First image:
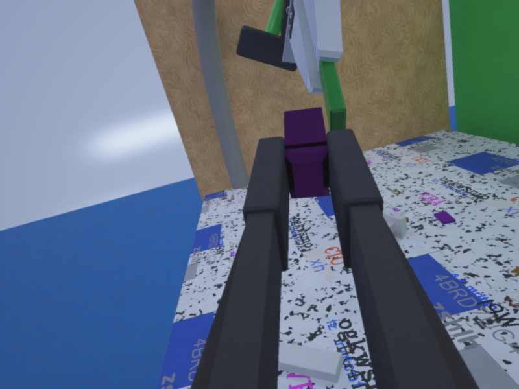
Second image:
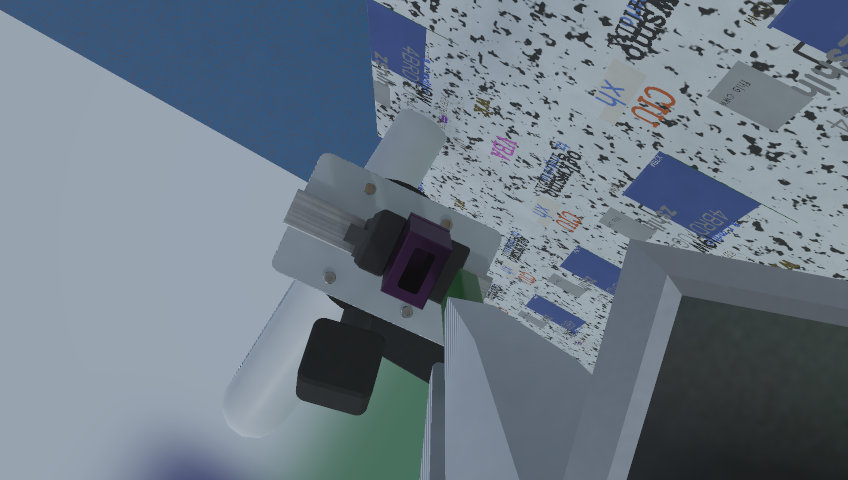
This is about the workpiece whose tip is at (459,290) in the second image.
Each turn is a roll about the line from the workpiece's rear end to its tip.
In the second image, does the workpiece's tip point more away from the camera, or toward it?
Away
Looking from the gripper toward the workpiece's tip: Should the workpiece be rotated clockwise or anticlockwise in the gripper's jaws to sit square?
Anticlockwise
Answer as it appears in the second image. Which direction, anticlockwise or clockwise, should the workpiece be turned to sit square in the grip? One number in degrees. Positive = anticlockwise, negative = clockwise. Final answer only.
14
